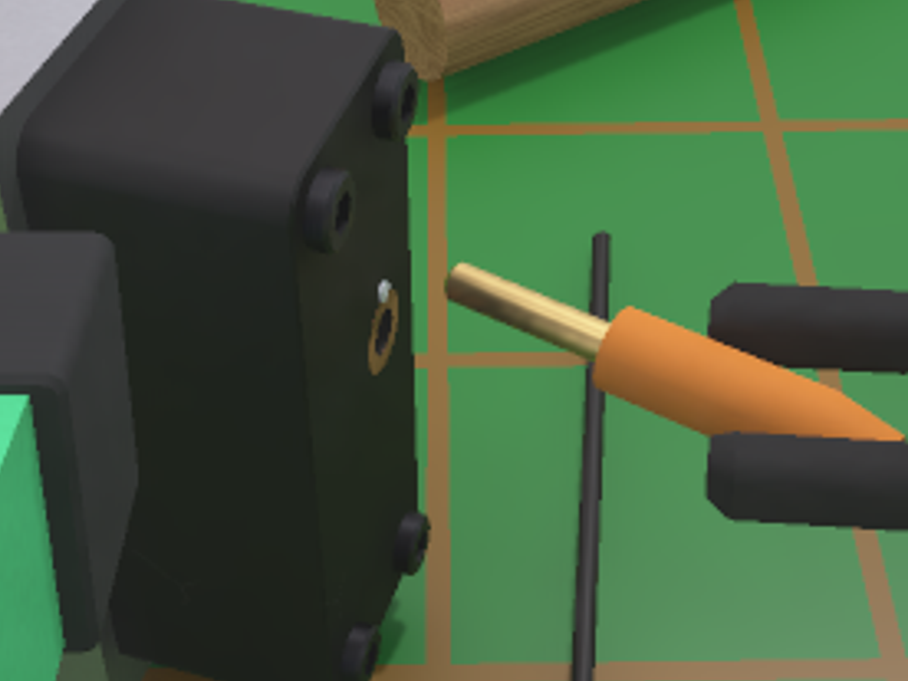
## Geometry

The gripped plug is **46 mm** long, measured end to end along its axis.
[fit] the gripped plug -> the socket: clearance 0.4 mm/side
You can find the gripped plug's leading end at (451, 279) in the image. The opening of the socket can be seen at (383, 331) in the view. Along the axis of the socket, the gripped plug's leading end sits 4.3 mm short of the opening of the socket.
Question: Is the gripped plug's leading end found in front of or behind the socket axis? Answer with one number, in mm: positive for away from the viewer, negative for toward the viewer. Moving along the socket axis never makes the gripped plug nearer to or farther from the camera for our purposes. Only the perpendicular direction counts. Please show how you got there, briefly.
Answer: Leading end at (451, 279), socket at (383, 331)
Gap along the axis ≈ 4.3 mm
Pushed straight in, it lands at (409, 270)
Its miss has a component of 12.4 px away from the viewer
Scale that way ≈ 2.78 px/mm
Offset = 12.4 / 2.78 = 4.5 mm
=> 4.5
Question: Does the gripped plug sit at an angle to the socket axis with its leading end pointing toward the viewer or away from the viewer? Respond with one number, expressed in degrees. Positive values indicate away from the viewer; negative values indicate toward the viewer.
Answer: 10
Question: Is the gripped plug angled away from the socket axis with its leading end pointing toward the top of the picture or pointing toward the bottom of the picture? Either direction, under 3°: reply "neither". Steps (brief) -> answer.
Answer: Leading end at (451, 279)
30 mm back along its center line: (731, 396)
If it were straight, that would be at (757, 343)
The difference has a component of 58.2 px toward the bottom of the picture
At about 10.89 px/mm, that's 58.2 / 10.89 = 5.3 mm
Its rear end leans asin(5.3 / 30) = 10° that way, so its leading end points toward the top of the picture
=> Up
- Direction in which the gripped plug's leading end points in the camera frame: [-0.84, -0.37, 0.39]
